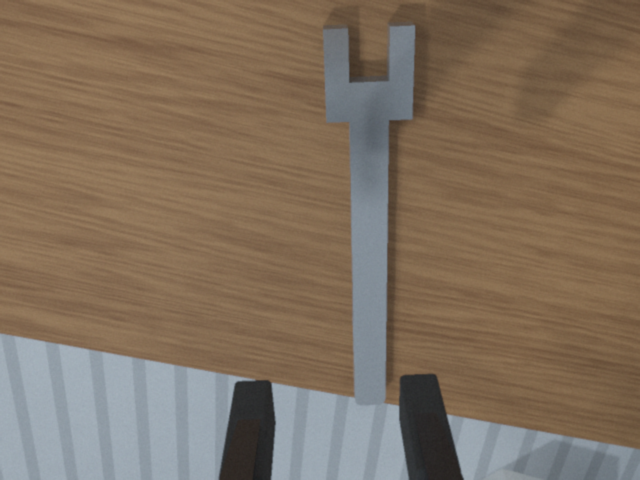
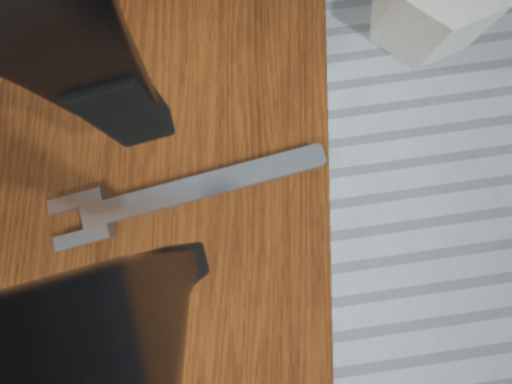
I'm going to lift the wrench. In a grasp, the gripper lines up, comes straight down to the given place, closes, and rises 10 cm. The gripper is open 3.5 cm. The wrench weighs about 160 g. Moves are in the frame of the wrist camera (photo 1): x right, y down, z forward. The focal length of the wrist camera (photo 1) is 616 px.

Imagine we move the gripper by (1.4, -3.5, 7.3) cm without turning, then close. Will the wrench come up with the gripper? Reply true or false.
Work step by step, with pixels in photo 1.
Open fingertips: (323, 267) and (411, 263)
Their height above the table: 0.5 cm
Way in: clear.
The fingers overlap it by 0.3 cm from their tips.
Width at the pads: 1.3 cm
Once gripped, the pads press on it head-on.
Weight: about 160 g
Center of mass: (368, 224), 1.7 cm horizontally from the middle of where it's gripped
The pads can hold that.
Answer: true

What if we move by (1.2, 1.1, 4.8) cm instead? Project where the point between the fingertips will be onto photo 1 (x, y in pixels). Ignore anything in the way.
(366, 395)

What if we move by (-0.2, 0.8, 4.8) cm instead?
(327, 387)

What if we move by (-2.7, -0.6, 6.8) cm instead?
(263, 339)

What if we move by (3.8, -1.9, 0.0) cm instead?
(472, 332)

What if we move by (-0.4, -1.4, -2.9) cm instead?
(320, 370)

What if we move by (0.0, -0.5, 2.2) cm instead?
(334, 365)

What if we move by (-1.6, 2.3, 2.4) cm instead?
(285, 451)

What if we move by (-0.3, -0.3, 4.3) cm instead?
(325, 360)
